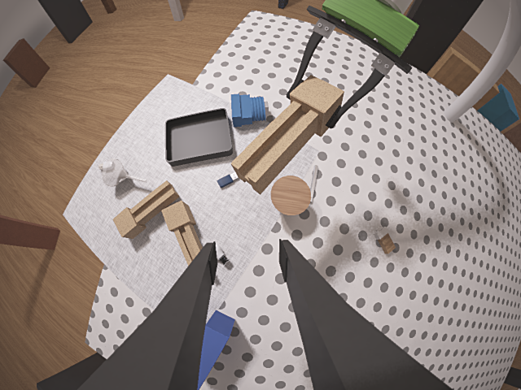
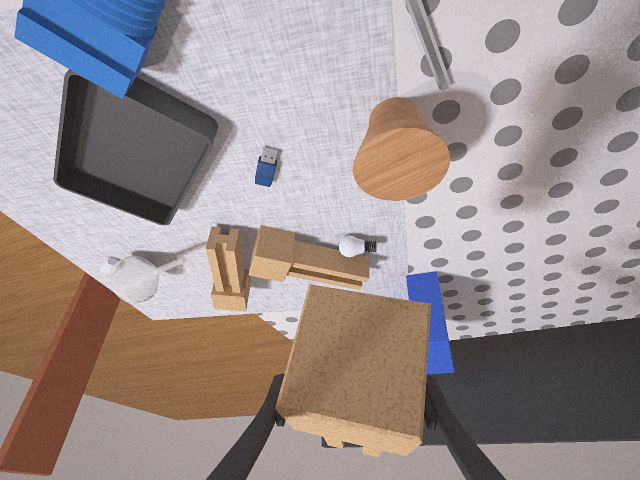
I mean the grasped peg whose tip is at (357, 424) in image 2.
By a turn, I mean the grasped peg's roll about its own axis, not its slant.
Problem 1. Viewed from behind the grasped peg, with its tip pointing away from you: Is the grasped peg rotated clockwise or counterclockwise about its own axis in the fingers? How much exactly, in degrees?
11° clockwise

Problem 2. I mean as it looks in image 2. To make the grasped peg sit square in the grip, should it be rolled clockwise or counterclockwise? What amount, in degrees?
11° counterclockwise
